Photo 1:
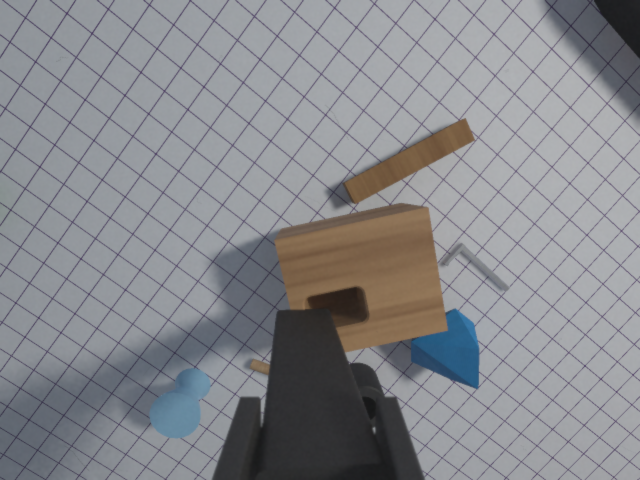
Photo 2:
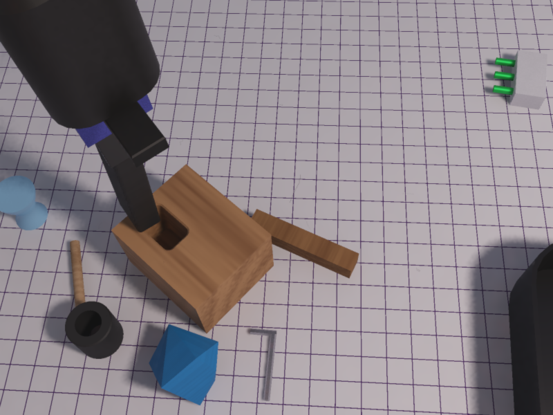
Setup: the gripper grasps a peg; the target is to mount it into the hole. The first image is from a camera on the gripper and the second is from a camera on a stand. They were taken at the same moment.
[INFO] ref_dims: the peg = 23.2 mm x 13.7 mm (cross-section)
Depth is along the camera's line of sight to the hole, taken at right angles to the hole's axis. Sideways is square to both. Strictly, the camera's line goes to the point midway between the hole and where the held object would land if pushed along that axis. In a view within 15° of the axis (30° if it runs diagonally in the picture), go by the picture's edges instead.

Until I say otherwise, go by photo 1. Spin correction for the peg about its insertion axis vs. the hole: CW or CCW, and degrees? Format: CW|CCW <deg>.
CCW 12
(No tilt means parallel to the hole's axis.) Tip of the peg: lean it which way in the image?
Right
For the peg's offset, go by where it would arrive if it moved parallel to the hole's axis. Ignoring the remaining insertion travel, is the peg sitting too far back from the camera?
Yes.
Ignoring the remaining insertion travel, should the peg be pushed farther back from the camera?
No.
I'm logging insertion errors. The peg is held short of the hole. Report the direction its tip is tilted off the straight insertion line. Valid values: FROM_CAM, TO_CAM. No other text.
FROM_CAM
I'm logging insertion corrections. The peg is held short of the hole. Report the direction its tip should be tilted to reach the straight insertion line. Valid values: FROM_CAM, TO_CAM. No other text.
TO_CAM
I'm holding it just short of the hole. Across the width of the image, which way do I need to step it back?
To the right.
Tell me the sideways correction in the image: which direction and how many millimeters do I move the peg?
Right, 14.7 mm
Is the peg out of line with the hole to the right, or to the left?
left
